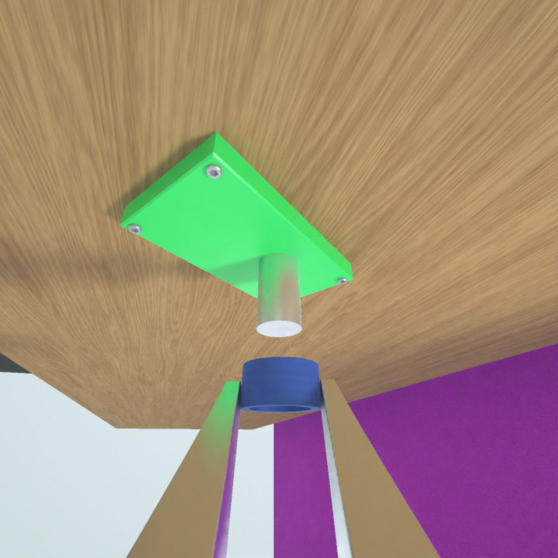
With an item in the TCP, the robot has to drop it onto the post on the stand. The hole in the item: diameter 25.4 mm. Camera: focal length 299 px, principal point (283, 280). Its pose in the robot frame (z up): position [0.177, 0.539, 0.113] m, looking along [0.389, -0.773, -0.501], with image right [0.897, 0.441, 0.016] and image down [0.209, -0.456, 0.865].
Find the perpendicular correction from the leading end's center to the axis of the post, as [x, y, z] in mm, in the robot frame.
[8.2, -18.3, 0.0]

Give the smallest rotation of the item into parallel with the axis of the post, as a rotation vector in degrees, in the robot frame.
[-2, 0, 0]

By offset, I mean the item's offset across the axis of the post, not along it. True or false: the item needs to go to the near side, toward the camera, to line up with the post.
False

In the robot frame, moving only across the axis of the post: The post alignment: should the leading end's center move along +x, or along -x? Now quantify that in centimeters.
0.8 cm +x

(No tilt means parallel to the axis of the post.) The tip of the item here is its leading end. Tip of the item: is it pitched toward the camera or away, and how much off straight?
Toward, 2°

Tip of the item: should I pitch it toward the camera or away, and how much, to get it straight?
Away, 2°

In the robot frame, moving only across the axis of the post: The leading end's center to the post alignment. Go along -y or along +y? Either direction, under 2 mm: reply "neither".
-y

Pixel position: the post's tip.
(279, 329)

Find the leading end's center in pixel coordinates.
(280, 365)

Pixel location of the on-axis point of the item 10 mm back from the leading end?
(280, 390)

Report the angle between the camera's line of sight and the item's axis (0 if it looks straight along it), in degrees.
78

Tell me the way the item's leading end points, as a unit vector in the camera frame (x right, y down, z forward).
[0.00, -0.88, 0.47]

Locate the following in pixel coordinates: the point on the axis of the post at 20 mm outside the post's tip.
(279, 367)

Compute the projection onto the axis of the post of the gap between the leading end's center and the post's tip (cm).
2.4

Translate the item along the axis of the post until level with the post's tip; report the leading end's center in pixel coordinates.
(280, 314)

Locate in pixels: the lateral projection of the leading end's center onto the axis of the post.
(279, 376)
